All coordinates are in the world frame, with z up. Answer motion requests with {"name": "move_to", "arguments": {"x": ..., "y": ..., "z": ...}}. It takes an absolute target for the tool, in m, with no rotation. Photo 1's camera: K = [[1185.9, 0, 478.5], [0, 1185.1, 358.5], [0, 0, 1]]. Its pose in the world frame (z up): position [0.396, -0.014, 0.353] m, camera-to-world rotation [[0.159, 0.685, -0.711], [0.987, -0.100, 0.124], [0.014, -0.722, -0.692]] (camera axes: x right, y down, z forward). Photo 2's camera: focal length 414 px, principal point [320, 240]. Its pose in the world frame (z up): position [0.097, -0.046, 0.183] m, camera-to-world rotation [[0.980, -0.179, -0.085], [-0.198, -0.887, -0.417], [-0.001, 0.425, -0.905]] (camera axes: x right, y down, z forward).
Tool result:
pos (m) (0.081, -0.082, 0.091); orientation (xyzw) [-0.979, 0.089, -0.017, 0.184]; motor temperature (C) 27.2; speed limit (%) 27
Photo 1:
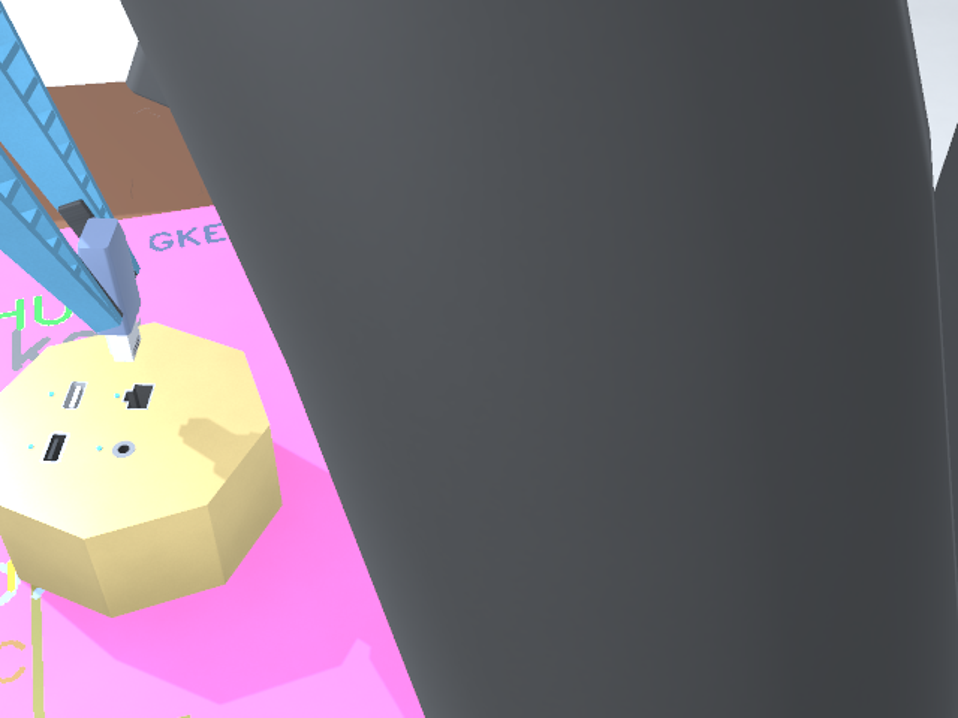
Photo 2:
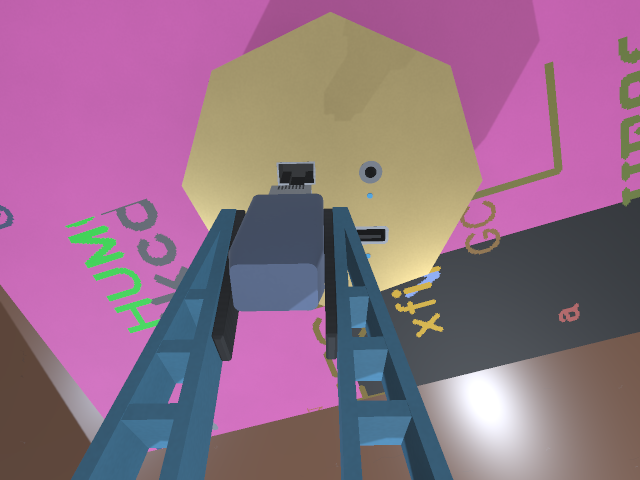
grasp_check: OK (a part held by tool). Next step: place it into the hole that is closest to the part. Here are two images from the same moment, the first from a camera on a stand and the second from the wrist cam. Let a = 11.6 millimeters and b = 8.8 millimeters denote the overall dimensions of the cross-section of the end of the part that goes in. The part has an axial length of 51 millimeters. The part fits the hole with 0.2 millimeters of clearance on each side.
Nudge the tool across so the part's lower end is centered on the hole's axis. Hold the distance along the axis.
{"name": "move_to", "arguments": {"x": 0.081, "y": -0.082, "z": 0.091}}
